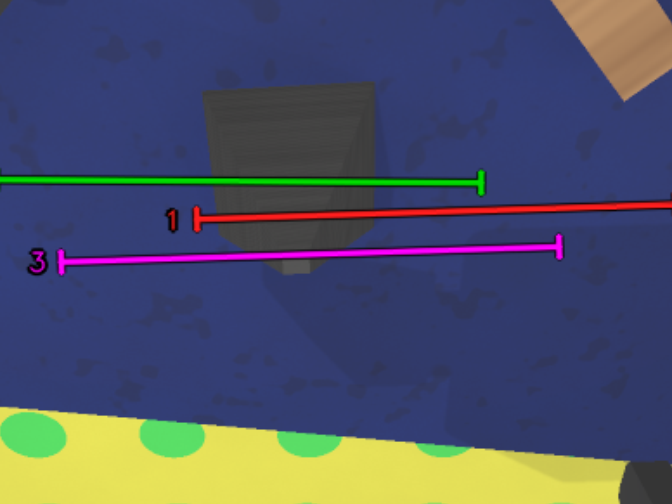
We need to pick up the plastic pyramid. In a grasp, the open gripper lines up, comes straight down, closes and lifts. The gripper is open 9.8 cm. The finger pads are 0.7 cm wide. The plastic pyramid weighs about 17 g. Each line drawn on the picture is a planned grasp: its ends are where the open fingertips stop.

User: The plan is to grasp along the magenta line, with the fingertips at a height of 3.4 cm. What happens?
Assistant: It's held firmly, and lifts cleanly.
